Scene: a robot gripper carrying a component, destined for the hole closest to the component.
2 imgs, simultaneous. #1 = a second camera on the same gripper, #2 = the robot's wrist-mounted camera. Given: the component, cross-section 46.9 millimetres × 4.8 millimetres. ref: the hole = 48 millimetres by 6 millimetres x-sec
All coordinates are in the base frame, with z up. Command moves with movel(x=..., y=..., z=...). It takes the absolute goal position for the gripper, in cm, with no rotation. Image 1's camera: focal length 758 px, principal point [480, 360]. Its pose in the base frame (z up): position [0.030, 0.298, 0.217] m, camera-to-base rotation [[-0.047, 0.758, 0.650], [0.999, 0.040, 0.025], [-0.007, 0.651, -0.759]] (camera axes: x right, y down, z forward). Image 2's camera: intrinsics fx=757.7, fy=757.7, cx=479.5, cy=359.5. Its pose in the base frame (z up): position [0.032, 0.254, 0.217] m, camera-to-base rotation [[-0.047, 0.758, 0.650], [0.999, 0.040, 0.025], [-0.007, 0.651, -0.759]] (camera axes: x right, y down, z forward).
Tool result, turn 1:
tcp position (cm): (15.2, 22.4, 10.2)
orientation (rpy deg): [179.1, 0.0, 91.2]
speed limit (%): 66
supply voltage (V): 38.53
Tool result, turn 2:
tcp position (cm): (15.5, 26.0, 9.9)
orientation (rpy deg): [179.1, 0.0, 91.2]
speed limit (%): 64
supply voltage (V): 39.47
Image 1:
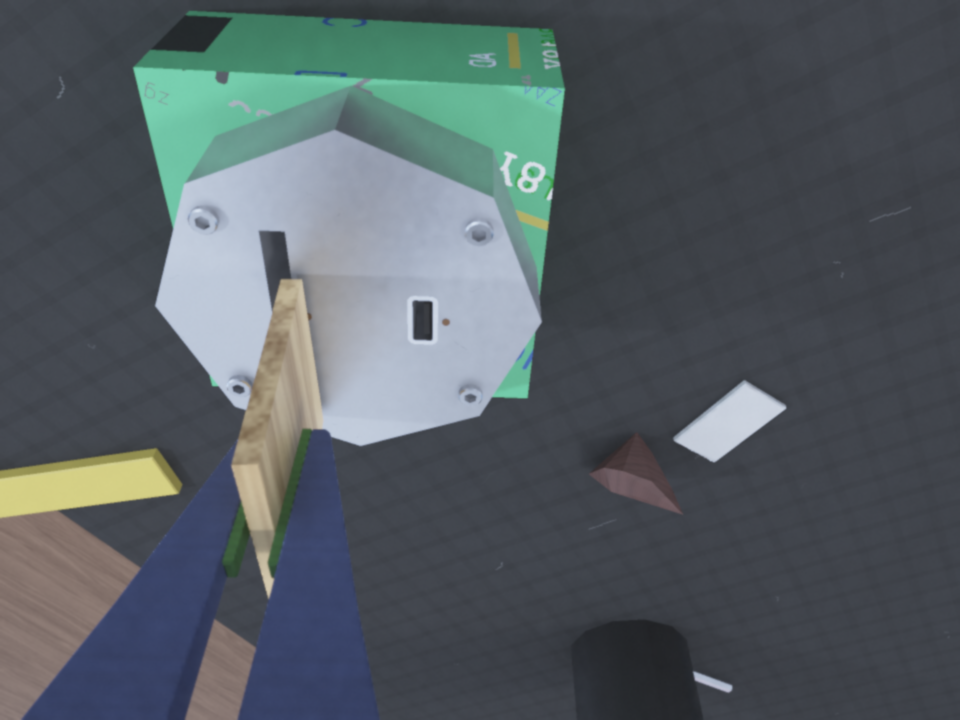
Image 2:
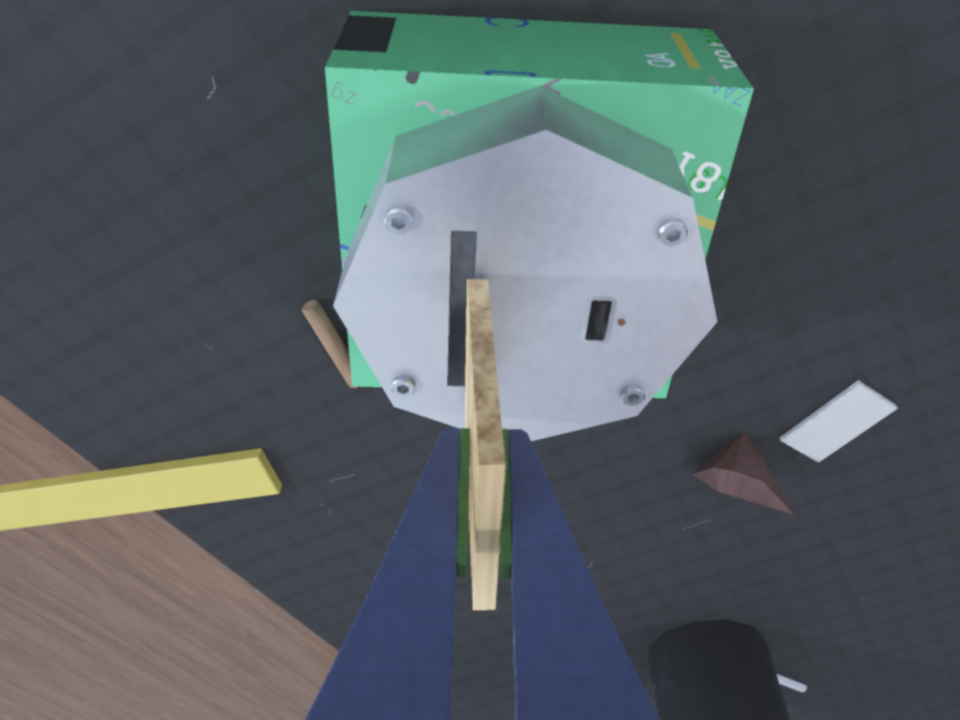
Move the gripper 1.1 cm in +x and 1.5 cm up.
movel(x=16.6, y=26.0, z=11.4)
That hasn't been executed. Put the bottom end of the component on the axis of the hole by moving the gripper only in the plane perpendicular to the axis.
movel(x=14.4, y=25.6, z=9.9)
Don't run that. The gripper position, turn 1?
(15.2, 22.4, 10.2)
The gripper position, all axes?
(15.5, 26.0, 9.9)
